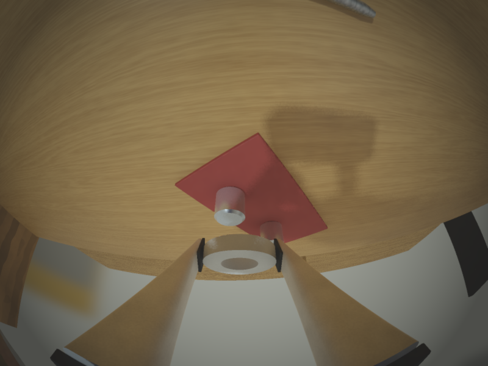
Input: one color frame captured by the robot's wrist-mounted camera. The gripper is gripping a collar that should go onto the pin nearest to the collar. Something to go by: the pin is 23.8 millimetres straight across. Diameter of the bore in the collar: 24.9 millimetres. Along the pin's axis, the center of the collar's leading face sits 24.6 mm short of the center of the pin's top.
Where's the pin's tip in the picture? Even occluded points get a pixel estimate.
(229, 219)
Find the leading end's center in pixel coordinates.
(239, 250)
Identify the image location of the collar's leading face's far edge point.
(238, 262)
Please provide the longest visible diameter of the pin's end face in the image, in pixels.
26 px
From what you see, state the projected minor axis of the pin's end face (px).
13 px
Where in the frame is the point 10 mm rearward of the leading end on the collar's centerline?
(239, 263)
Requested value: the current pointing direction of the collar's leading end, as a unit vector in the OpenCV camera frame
[-0.01, -0.72, 0.69]
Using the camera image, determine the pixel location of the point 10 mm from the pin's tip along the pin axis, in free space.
(229, 231)
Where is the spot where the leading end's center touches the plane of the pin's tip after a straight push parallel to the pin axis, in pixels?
(239, 219)
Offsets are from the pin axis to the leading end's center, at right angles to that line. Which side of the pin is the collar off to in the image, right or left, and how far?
Right, 7.5 mm
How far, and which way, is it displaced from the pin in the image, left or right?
7.5 mm right
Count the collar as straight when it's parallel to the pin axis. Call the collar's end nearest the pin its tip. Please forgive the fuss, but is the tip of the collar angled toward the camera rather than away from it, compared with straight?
No
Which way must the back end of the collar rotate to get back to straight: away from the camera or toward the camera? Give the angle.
Away from the camera, 3°
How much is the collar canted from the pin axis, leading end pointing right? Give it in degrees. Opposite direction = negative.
0
